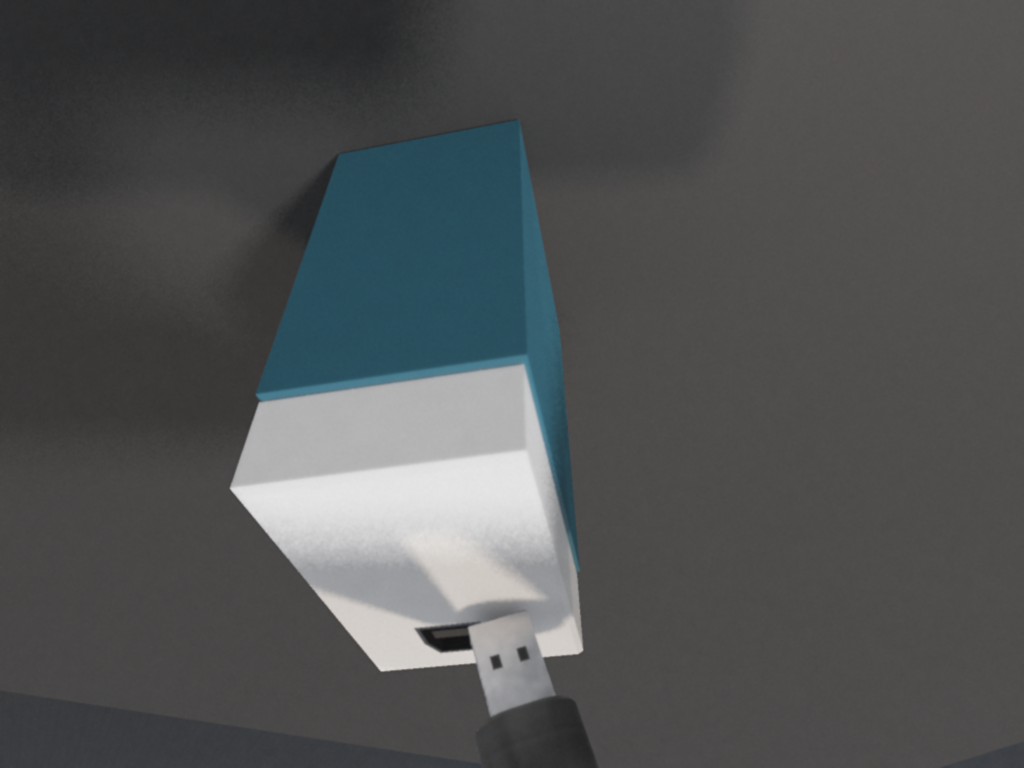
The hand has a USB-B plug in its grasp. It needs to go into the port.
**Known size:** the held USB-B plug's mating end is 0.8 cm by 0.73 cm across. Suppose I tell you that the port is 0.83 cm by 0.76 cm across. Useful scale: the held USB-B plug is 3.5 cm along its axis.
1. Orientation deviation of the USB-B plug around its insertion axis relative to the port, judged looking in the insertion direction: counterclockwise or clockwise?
clockwise

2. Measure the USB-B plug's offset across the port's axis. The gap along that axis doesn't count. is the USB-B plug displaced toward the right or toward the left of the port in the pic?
toward the right

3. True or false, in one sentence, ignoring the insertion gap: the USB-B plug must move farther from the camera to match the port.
True, it must move farther from the camera.

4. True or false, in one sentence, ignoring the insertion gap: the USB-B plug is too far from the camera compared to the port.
False, it is not too far from the camera.

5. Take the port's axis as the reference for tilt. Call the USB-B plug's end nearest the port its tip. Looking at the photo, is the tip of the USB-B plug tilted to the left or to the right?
To the left.

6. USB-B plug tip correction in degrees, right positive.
16.1

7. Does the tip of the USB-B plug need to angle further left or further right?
Further right

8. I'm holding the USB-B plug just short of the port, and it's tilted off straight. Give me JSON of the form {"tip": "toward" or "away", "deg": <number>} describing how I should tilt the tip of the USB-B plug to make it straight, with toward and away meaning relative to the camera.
{"tip": "toward", "deg": 2.3}

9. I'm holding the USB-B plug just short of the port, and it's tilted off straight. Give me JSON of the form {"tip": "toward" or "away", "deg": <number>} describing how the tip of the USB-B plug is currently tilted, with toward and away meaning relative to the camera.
{"tip": "away", "deg": 2.3}

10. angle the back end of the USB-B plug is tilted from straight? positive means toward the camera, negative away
+2.3°
